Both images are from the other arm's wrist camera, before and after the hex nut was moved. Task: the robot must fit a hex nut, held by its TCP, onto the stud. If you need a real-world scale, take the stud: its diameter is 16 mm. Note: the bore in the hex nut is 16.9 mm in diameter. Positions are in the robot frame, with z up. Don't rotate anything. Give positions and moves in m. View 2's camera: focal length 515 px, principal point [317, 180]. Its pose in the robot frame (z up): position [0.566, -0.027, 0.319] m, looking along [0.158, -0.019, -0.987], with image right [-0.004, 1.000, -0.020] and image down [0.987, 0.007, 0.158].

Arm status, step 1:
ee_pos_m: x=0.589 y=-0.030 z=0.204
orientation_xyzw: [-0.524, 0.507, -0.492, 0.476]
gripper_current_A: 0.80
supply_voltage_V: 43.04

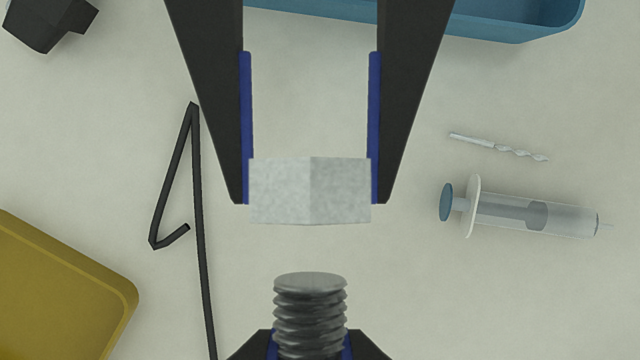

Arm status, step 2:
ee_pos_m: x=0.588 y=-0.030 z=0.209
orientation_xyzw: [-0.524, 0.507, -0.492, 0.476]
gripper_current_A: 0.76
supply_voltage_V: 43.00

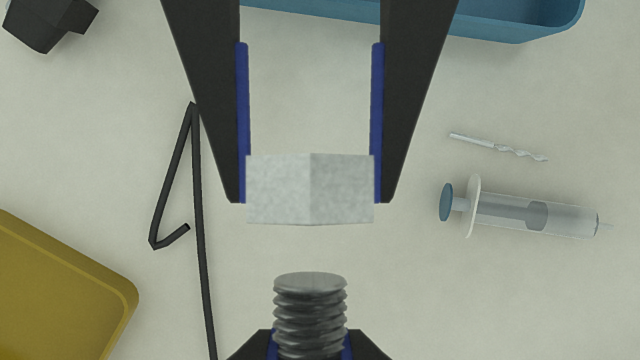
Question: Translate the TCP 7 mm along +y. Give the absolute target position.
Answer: x=0.588 y=-0.023 z=0.209
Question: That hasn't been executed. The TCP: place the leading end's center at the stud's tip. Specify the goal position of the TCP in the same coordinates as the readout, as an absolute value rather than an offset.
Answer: x=0.599 y=-0.030 z=0.213
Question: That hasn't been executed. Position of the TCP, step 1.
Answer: x=0.589 y=-0.030 z=0.204
